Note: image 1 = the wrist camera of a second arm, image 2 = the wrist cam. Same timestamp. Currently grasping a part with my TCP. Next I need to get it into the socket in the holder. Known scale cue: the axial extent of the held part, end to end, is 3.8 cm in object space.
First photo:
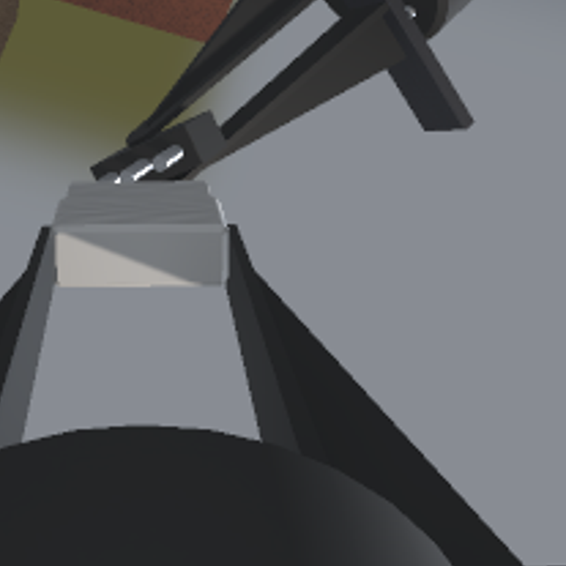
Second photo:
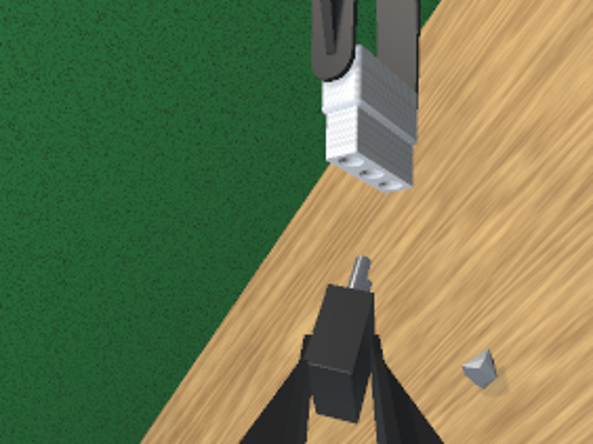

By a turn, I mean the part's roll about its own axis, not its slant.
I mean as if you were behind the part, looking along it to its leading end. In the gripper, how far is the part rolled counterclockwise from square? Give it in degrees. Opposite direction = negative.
4
